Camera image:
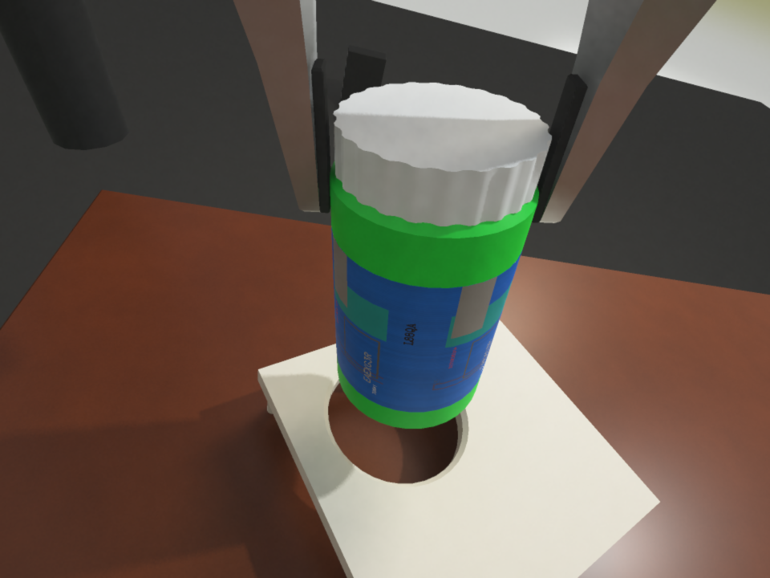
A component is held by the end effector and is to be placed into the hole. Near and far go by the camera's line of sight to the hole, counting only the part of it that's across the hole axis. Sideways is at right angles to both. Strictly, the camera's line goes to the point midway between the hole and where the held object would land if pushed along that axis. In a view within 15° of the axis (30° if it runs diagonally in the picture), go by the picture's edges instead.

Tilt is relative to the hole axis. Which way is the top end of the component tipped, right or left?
It's tipped left.
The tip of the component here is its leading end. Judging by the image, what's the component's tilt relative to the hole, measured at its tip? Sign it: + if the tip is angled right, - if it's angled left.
10°
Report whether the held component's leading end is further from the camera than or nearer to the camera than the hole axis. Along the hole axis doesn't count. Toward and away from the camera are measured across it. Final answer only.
nearer
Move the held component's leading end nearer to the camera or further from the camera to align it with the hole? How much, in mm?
4.7 mm further
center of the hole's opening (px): (398, 411)
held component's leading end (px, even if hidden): (407, 368)
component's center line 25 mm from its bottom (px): (414, 321)
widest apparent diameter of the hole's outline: 141 px
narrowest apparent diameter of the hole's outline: 120 px
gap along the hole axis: 35.2 mm
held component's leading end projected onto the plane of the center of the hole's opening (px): (385, 416)
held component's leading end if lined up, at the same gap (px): (421, 363)
